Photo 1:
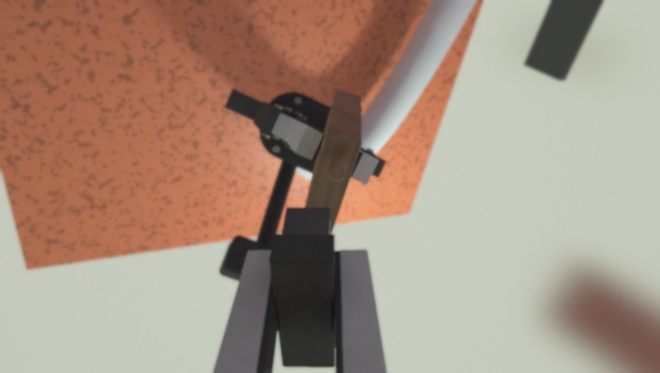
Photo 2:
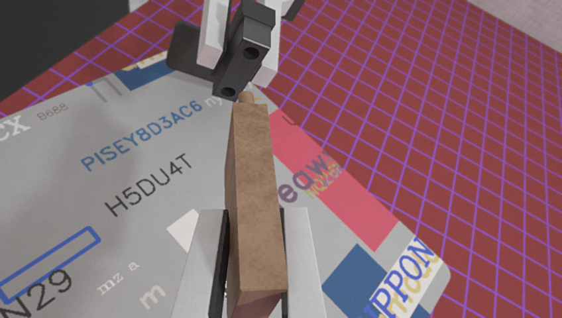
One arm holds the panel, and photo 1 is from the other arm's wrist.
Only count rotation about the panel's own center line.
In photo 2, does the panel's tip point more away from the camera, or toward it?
away
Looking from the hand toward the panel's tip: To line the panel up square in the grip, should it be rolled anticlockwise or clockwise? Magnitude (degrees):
11 degrees anticlockwise
